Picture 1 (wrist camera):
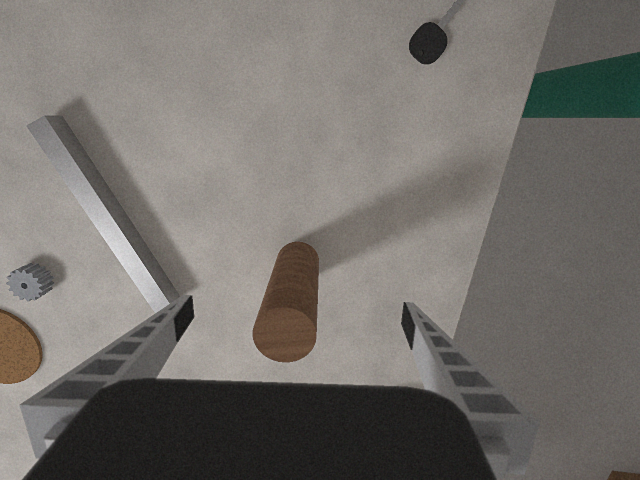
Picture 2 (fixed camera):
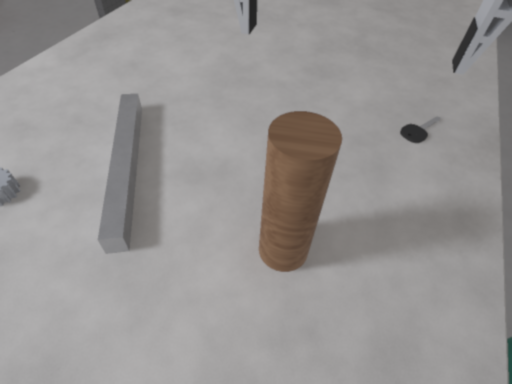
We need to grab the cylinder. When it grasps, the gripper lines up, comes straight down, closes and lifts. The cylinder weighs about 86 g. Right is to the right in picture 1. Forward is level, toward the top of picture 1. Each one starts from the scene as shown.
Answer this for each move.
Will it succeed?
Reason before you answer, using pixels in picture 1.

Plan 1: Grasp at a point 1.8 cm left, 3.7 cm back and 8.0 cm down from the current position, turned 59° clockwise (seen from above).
Open fingertips: (243, 240) and (315, 349)
Their height above the table: 7.0 cm
Way in: clear.
The fingers overlap it by 4.8 cm from their tips.
Width at the pads: 3.9 cm
Once gripped, the pads press on it head-on.
Weight: about 86 g
Center of mass: (292, 291), 0.6 cm horizontally from the middle of where it's gripped
The pads can hold that.
Answer: Yes.

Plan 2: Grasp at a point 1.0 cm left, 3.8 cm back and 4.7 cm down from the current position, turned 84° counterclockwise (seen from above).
Open fingertips: (281, 387) and (298, 251)
Their height above the table: 10.3 cm
Way in: clear.
The fingers overlap it by 1.6 cm from their tips.
Width at the pads: 3.9 cm
Once gripped, the pads press on it head-on.
Weight: about 86 g
Center of mass: (292, 291), 0.2 cm horizontally from the middle of where it's gripped
The pads can hold that.
Answer: Yes.
